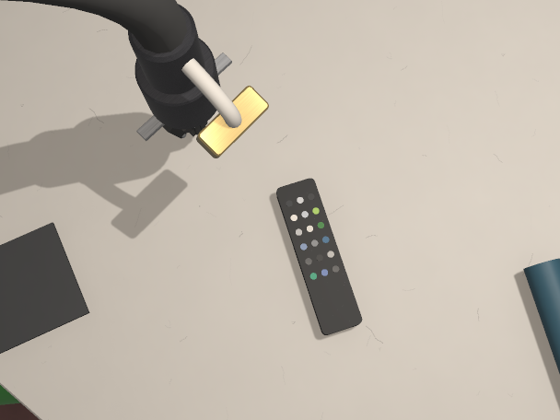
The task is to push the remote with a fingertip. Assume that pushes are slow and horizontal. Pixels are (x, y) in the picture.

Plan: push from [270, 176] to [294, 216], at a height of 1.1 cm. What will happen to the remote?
It slides along with almost no turn.
